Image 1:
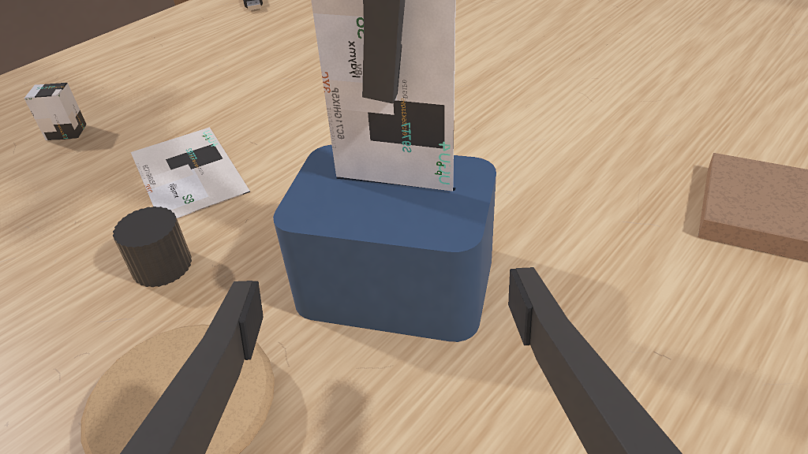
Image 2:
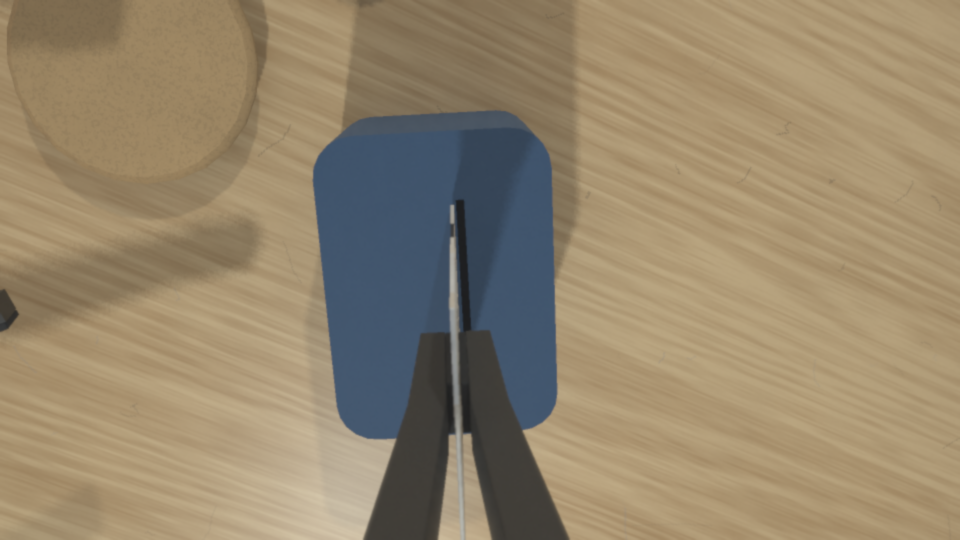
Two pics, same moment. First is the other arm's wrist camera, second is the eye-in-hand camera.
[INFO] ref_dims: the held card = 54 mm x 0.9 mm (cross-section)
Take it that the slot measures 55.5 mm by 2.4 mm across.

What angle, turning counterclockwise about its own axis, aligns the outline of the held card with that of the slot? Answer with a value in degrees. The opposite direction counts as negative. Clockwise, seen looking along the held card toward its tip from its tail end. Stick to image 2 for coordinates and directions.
+1
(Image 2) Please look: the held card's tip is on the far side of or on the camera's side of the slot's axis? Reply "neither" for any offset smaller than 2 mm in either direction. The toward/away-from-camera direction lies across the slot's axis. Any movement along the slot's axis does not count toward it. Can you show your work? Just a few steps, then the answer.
Image 2: tip at (456, 297), slot at (465, 294)
Image 1: tip at (393, 183), slot at (394, 183)
Let g be the gap along the axis, d the offset away from image 2's camera, and s the offset to the right in image 2
s ≈ -2.6 mm
In image 2 it looks 0.7 mm out along the axis: 0.3 g + 0.95 d + 0.02 s = 0.7
In image 1 it looks -0.1 mm out along the axis: 0.8 g - 0.18 d + 0.58 s = -0.1
Solving: g = 1.8 mm, d = 0.2 mm
Answer: neither
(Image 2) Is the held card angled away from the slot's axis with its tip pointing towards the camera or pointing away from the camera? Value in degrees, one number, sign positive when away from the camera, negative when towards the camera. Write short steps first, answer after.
If it were straight, the held card would be seen about 18° from end-on
It's seen about 19° from end-on
Its tail end leans 19 - 18 = 1° away from the camera, so its tip points towards the camera
Answer: -1
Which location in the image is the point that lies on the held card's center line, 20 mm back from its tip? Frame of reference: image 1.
(391, 146)
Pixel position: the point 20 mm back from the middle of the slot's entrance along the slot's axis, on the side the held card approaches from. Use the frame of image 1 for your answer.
(391, 146)
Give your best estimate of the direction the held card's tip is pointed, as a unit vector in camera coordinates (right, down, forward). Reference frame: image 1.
[0.04, 0.74, 0.67]
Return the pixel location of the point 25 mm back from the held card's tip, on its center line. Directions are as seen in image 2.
(456, 328)
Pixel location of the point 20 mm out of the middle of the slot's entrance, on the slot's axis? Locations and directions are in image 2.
(466, 317)
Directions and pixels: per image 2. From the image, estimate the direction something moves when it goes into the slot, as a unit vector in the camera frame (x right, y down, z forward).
[-0.04, -0.27, 0.96]
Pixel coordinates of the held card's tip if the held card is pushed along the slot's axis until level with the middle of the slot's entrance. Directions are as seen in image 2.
(456, 295)
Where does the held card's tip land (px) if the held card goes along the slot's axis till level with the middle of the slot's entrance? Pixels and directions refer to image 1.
(393, 186)
